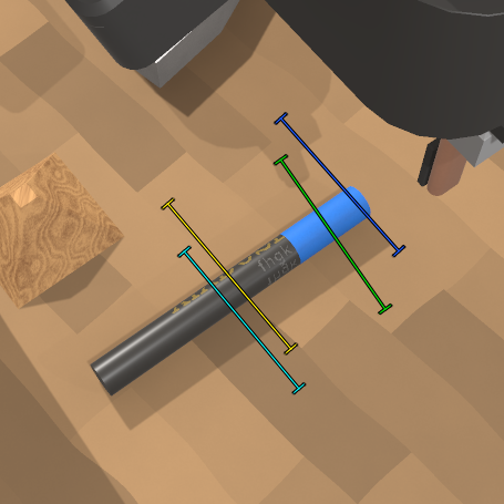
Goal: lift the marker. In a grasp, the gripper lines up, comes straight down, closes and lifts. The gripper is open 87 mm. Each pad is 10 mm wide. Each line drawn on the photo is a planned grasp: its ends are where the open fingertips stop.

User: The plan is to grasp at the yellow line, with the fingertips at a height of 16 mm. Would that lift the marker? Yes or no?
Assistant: No
